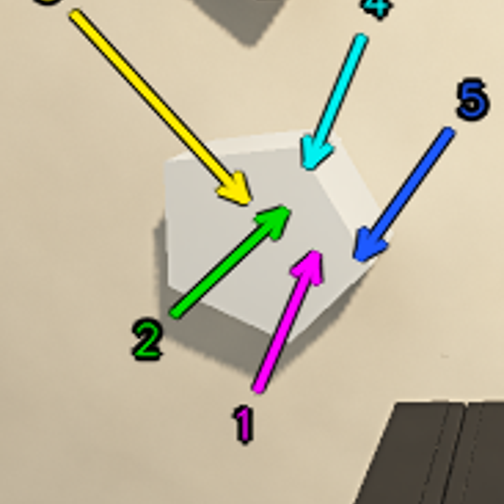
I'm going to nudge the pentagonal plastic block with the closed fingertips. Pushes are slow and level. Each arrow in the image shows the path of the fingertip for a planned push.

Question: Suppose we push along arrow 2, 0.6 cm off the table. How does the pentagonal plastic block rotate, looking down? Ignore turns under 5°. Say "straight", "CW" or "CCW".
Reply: CW
